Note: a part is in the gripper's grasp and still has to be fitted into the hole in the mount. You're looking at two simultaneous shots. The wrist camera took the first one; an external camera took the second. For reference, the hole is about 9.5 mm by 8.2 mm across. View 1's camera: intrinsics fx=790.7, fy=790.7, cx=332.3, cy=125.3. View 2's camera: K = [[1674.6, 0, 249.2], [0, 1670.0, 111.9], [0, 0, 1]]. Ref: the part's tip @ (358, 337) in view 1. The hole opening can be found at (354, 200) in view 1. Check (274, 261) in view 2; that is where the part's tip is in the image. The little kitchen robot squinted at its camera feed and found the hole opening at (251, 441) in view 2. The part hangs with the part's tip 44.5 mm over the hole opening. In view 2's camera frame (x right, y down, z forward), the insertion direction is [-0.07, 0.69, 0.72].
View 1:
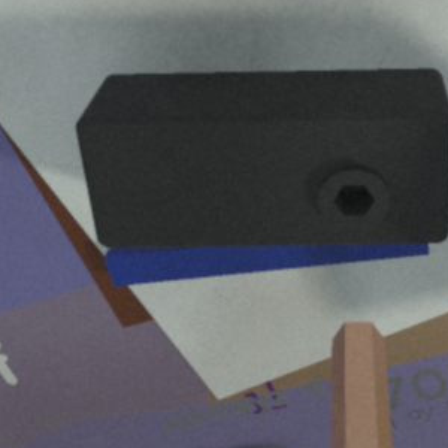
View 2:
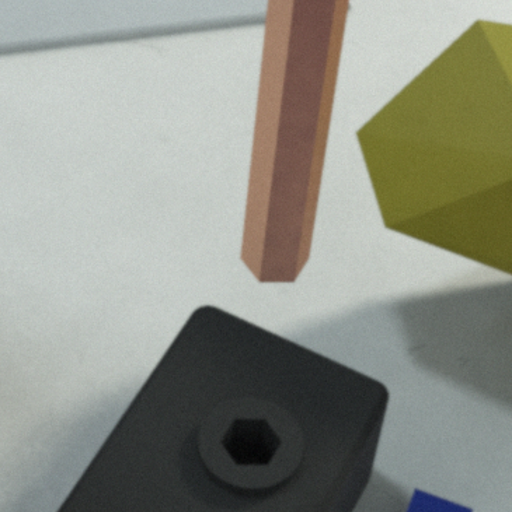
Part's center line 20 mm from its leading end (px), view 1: (360, 427)
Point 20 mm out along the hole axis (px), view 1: (355, 253)
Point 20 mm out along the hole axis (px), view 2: (261, 366)
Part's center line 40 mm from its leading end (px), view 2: (302, 48)
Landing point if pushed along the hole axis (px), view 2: (250, 441)
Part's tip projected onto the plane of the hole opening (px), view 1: (354, 200)
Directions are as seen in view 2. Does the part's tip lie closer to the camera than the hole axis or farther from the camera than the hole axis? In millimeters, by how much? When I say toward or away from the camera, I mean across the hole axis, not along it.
0 mm
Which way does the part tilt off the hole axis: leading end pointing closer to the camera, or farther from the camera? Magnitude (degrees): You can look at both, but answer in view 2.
Farther, 0.1°
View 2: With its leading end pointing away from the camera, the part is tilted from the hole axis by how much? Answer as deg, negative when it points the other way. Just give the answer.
0.1
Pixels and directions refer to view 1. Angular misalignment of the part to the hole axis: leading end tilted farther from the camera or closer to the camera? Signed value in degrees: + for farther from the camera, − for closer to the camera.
0.0
